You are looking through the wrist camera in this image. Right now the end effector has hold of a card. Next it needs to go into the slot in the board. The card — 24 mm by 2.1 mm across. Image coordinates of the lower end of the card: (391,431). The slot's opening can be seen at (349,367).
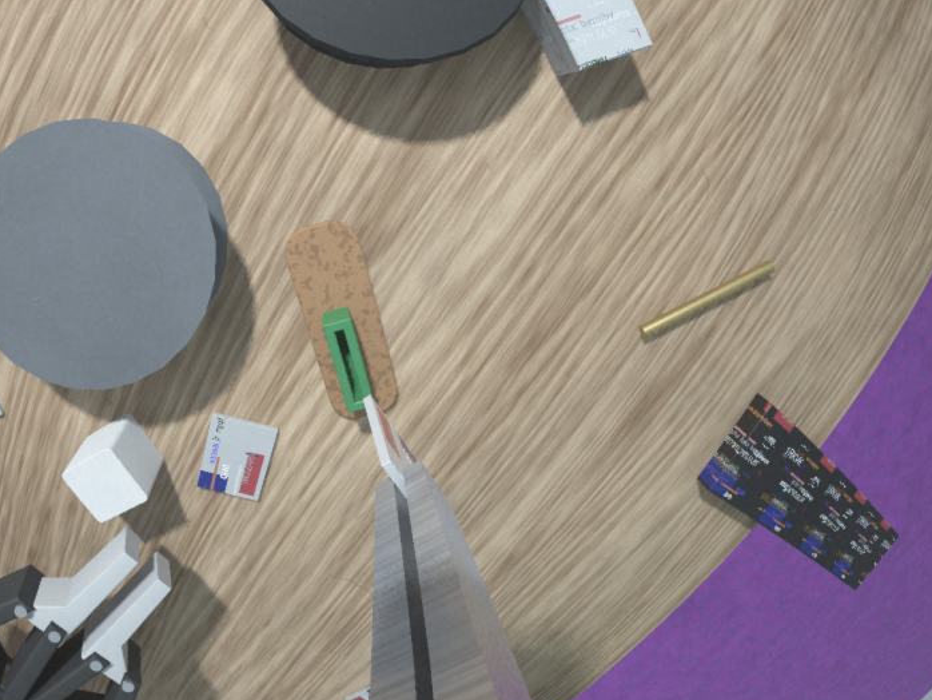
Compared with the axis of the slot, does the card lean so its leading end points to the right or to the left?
left
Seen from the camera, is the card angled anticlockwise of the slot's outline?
Yes
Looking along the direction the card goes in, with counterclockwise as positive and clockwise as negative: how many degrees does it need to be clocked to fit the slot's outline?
-19°
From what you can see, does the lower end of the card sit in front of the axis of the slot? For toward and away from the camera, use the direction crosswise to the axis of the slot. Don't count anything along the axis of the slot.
no
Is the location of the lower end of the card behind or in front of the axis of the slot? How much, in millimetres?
behind, 3.6 mm
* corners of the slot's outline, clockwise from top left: (334,332), (343,330), (363,400), (355,403)
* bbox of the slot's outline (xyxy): [334, 330, 363, 403]
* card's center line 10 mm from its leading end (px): (398,451)
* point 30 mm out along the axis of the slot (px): (355,409)
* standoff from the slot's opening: 39.0 mm
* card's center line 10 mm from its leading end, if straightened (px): (396,451)
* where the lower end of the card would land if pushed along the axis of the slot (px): (377,373)
